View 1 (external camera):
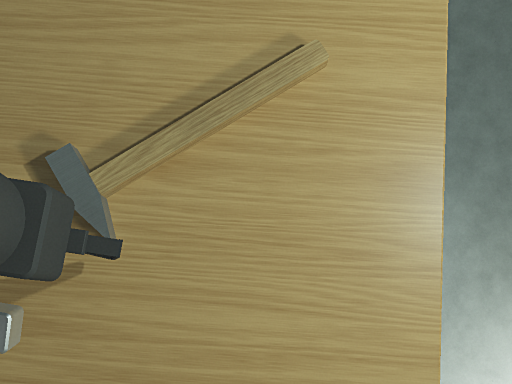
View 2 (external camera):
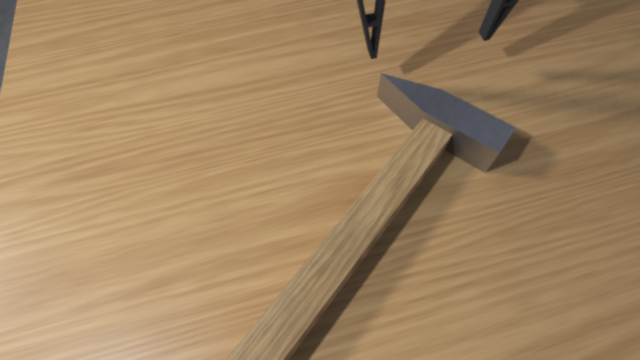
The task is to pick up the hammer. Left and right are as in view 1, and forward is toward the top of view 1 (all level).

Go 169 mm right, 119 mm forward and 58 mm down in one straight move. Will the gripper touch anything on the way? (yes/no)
yes
